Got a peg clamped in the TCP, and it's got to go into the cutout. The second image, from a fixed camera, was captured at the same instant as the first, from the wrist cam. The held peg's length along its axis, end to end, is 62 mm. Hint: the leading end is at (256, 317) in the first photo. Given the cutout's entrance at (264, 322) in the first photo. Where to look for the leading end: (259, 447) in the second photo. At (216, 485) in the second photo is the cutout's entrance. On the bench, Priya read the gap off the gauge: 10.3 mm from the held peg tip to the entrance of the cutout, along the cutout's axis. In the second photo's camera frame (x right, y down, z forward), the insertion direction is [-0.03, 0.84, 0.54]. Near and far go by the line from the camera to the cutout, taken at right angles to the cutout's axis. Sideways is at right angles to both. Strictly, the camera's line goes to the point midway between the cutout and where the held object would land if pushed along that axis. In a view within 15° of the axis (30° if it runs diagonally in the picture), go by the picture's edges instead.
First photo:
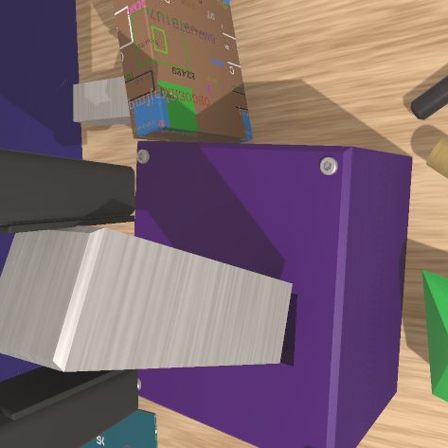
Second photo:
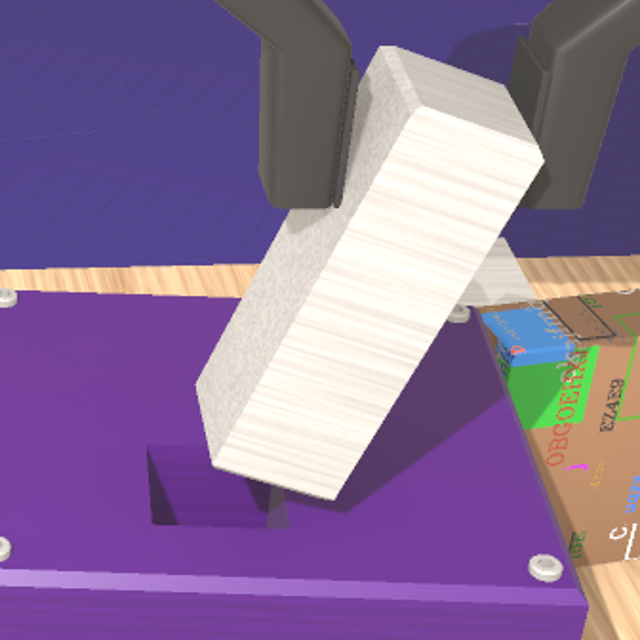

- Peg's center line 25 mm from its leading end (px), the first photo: (196, 309)
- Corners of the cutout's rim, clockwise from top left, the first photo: (238, 281), (297, 294), (293, 366), (235, 348)
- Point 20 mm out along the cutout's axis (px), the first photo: (219, 345)
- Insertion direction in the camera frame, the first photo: [0.48, -0.02, 0.88]
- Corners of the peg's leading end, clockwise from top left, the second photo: (200, 397), (301, 427), (321, 498), (215, 468)
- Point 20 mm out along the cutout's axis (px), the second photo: (228, 376)
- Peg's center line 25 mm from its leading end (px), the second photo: (336, 315)
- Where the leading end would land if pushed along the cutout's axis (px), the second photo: (252, 502)
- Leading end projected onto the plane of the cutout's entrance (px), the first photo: (277, 307)

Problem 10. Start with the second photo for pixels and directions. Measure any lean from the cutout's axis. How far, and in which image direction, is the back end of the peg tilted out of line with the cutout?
20° to the right

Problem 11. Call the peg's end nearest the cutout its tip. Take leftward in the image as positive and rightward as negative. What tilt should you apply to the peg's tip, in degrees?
-20°

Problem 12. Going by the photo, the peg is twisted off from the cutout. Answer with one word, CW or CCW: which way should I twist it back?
CW

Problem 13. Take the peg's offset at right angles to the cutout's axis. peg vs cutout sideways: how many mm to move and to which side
6 mm, left

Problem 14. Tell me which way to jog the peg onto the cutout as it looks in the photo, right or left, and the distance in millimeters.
Left, 6 millimeters

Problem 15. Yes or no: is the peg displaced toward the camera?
Yes

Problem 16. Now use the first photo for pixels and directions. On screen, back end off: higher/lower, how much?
Higher, 16°

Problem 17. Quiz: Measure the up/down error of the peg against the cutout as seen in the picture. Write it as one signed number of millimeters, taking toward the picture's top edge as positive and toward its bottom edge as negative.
+2 mm

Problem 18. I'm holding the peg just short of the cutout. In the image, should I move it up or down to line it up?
down
